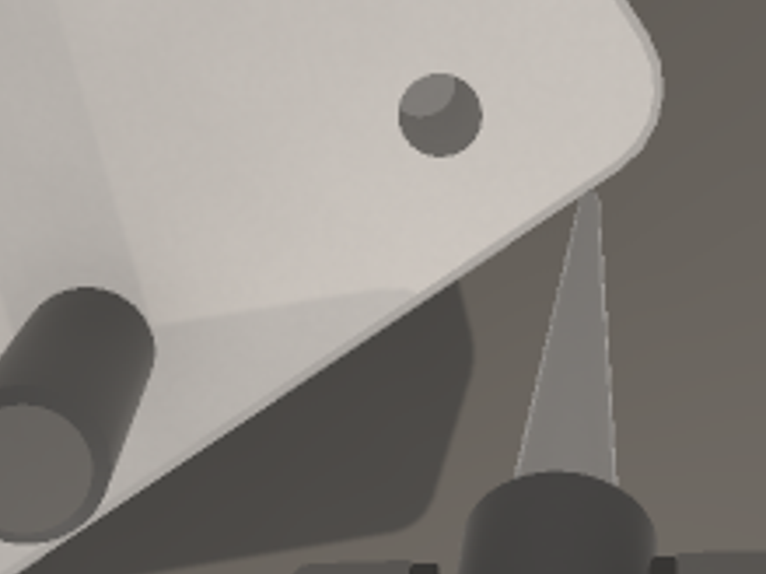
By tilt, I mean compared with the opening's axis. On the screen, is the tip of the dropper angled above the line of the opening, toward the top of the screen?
Yes
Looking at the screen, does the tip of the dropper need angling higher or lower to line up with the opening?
Lower
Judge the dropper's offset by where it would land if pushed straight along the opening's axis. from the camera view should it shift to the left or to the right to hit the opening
to the left
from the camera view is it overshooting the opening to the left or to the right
to the right
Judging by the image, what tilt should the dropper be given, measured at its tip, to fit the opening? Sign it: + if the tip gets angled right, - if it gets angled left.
-9.3°
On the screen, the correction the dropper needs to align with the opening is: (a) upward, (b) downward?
(a) upward
